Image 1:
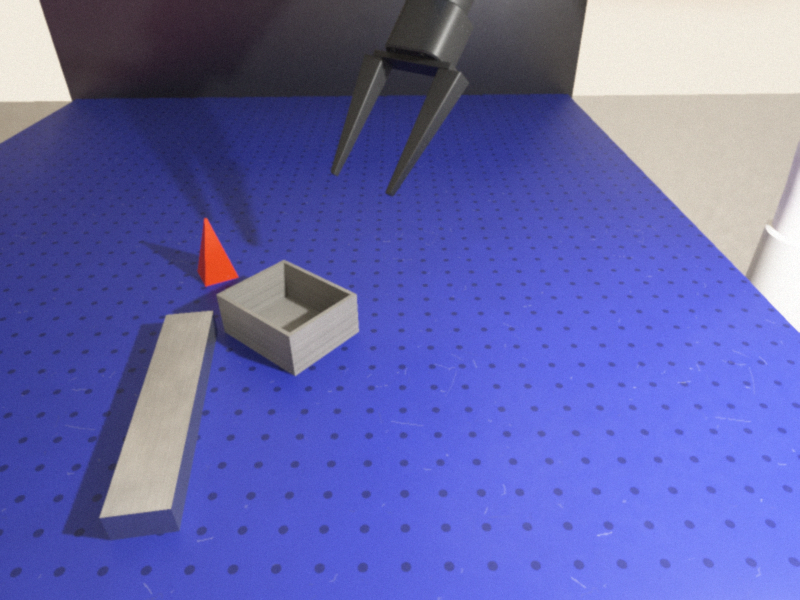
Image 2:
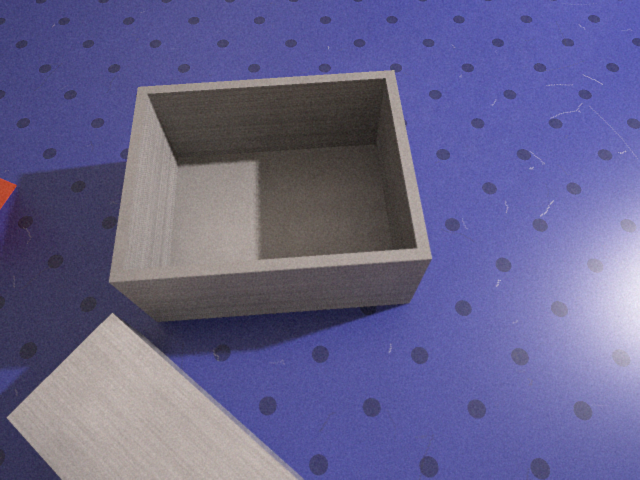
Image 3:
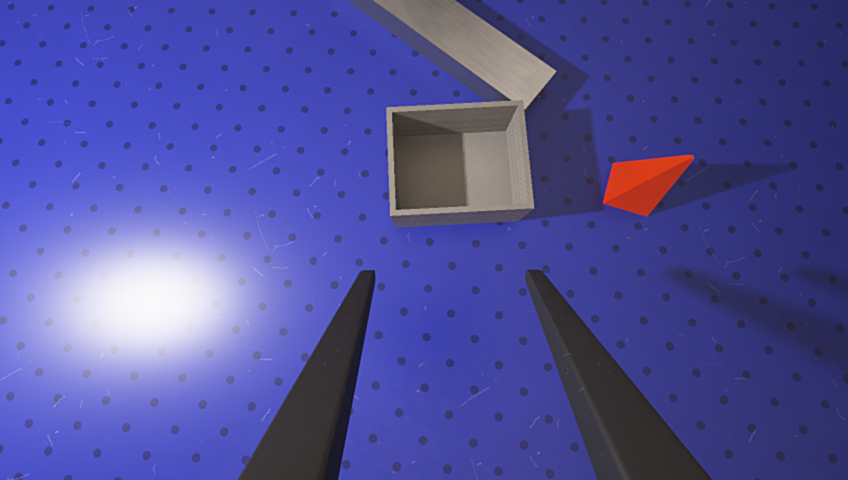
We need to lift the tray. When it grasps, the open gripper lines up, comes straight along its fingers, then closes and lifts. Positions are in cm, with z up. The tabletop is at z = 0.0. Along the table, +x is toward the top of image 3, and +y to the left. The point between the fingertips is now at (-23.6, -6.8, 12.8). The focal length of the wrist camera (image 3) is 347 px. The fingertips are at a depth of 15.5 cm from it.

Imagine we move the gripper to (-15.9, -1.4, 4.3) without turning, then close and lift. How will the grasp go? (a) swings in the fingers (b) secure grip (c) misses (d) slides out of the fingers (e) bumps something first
b

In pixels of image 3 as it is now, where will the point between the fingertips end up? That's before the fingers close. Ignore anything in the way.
(365, 173)

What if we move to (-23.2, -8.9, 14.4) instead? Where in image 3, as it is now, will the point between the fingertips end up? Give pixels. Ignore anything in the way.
(502, 260)

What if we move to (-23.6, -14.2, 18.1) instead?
(711, 264)

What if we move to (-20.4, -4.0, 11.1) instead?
(390, 212)

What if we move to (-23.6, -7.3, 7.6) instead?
(452, 279)
